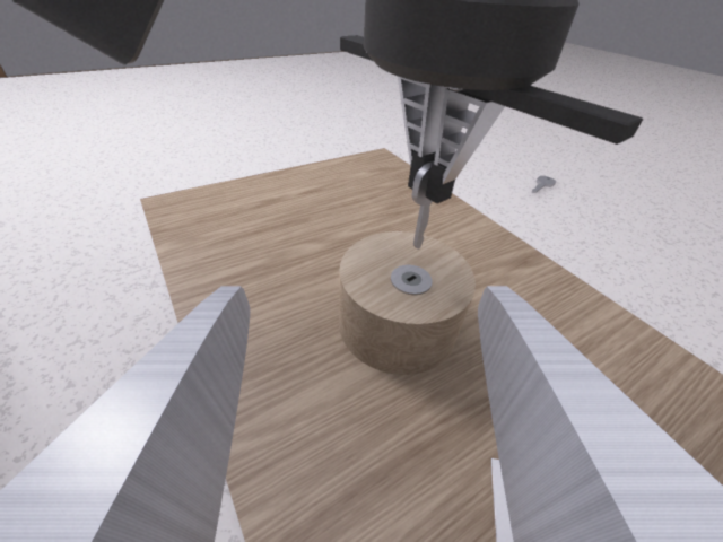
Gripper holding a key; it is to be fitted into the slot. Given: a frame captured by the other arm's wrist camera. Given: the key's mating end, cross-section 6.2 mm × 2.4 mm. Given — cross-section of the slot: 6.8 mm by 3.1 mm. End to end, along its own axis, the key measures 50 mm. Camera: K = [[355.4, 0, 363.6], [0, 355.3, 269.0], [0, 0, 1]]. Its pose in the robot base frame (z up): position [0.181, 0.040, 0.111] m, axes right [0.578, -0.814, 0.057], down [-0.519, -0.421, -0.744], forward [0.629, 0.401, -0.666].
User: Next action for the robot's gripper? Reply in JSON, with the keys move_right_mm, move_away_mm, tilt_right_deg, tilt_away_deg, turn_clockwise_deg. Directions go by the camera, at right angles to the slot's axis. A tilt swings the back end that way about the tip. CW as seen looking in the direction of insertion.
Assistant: {"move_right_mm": 0.0, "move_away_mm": 0.0, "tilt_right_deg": 0, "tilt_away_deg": 0, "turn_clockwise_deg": 0}

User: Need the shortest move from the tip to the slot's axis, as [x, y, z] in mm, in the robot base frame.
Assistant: [0.0, 0.0, 0.0]

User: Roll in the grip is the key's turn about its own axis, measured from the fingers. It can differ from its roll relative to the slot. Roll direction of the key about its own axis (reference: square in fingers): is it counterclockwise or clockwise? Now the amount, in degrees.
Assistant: Unclear from this view: probably between 10° clockwise and 29° counterclockwise. I'd look again from closer, or from another side.

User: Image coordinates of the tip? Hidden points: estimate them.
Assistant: (417, 247)

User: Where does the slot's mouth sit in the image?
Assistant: (411, 278)

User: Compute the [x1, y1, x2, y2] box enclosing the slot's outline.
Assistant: [405, 274, 417, 282]

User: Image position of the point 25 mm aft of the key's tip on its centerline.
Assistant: (425, 208)

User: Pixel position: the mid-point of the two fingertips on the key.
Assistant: (428, 192)

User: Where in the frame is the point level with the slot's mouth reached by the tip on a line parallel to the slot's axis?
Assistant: (411, 278)
